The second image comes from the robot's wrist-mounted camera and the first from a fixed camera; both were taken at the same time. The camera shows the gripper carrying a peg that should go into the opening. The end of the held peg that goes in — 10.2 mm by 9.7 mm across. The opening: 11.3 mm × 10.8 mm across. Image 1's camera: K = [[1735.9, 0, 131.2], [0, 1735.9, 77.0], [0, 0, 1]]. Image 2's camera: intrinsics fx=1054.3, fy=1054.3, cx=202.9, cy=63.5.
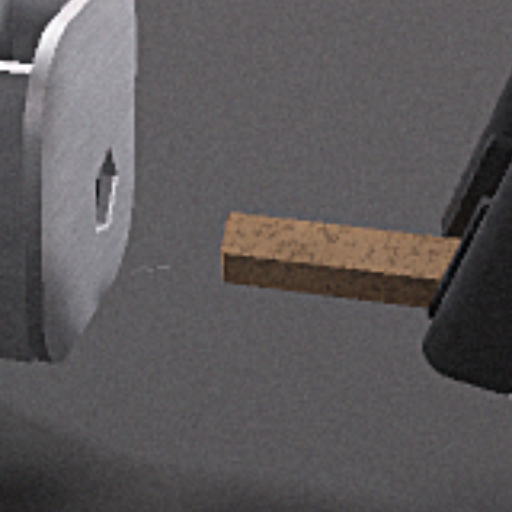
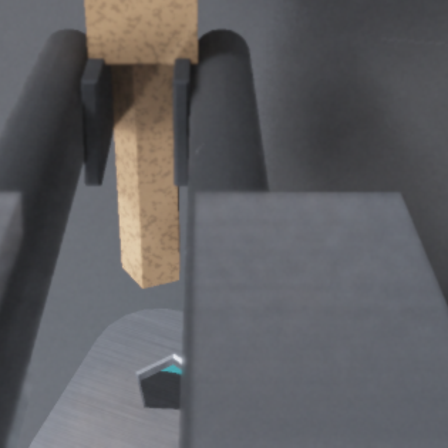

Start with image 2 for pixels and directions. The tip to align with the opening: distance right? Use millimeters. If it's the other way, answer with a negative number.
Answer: +2.1

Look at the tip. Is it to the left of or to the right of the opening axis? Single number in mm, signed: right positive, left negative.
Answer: -2.1

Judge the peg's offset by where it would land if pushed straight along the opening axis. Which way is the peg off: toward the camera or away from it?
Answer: Away from the camera, 10.9 mm.

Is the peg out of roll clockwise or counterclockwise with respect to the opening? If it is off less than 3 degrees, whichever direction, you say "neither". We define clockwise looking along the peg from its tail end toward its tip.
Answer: Counterclockwise

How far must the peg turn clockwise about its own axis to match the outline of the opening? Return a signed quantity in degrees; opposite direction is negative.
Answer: +22
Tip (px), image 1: [227, 245]
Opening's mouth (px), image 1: [105, 192]
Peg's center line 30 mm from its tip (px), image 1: [439, 271]
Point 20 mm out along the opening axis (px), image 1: [246, 209]
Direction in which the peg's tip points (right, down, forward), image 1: [-0.97, -0.10, 0.24]
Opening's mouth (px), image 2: [169, 383]
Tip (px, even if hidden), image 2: [154, 268]
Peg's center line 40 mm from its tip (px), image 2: [147, 73]
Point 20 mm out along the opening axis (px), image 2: [167, 300]
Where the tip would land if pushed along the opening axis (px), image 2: [156, 334]
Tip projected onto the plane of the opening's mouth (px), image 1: [117, 231]

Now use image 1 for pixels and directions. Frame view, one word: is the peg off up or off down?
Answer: down
